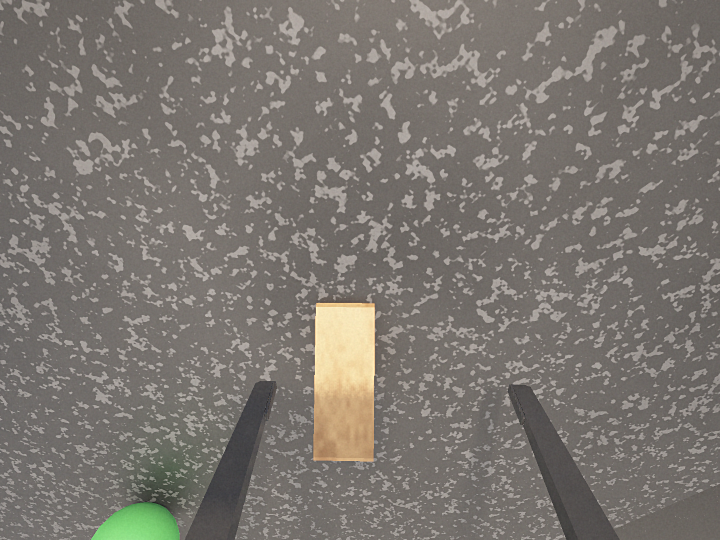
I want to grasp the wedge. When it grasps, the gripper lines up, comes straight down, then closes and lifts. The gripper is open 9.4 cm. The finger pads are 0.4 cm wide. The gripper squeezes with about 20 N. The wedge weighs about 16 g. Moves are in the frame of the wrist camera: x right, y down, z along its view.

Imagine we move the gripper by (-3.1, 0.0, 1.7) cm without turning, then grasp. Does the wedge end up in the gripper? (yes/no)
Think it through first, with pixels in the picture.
Open fingertips: (215, 372) and (424, 375)
Their height above the table: 0.8 cm
Way in: clear.
The fingers overlap it by 1.9 cm from their tips.
Width at the pads: 2.4 cm
Once gripped, the pads press on it head-on.
Weight: about 16 g
Center of mass: (345, 383), 0.0 cm horizontally from the middle of where it's gripped
The pads can hold that.
Answer: yes

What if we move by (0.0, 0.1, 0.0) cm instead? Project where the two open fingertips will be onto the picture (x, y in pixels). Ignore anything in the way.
(276, 385) and (508, 389)

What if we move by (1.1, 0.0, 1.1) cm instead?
(307, 376) and (524, 379)
